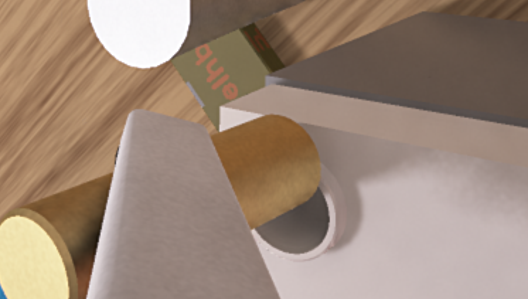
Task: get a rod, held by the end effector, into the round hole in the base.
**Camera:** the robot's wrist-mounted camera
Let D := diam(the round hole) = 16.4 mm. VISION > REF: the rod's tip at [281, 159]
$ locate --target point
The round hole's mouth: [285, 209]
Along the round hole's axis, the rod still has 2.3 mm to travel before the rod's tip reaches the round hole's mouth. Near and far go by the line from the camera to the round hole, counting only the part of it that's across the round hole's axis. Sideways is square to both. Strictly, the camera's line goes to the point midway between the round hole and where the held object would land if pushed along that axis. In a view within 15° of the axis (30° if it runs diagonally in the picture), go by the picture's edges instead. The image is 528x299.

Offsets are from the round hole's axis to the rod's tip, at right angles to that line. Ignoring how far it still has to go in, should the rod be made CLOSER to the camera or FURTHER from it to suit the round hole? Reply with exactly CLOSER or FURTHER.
FURTHER
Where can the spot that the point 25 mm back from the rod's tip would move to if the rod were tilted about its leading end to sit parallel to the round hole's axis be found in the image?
[201, 204]
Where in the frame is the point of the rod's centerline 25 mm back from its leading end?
[188, 200]
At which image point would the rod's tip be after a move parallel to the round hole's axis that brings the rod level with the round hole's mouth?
[288, 155]
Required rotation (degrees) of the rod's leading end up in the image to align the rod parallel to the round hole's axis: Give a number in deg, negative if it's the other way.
4
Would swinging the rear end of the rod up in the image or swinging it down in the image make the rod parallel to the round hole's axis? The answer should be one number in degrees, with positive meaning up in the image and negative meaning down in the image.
-4
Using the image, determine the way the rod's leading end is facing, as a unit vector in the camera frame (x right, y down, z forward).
[0.71, -0.16, 0.68]
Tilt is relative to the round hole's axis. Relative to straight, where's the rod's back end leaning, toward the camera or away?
It's leaning away from the camera.
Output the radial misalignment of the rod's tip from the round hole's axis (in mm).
10
